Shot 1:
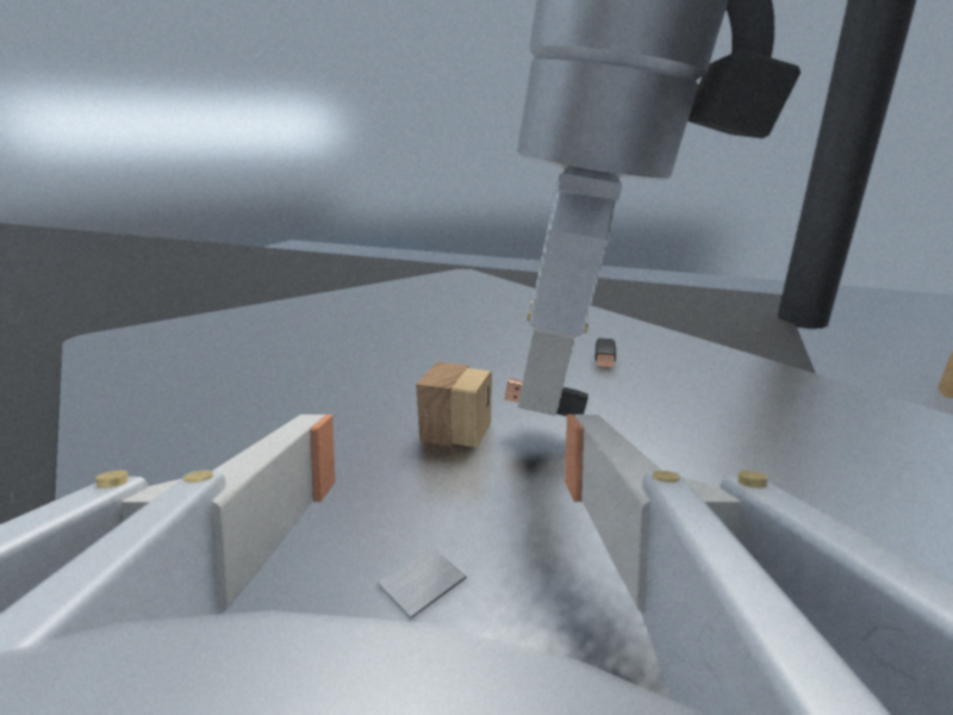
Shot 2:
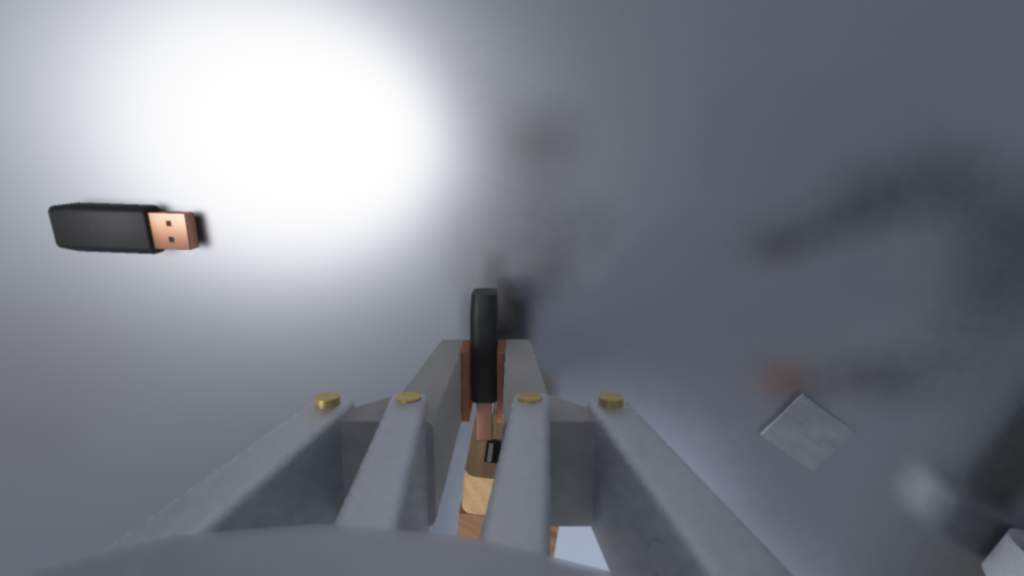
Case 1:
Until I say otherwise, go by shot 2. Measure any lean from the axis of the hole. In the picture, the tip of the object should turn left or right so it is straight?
left
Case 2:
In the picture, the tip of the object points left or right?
right
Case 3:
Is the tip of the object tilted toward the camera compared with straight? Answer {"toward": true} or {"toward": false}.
{"toward": true}
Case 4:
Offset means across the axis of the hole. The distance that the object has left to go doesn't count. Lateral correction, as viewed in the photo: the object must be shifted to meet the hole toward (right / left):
Right
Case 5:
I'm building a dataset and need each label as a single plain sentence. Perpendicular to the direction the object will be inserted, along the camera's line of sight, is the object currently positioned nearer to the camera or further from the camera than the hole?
It is positioned nearer to the camera.
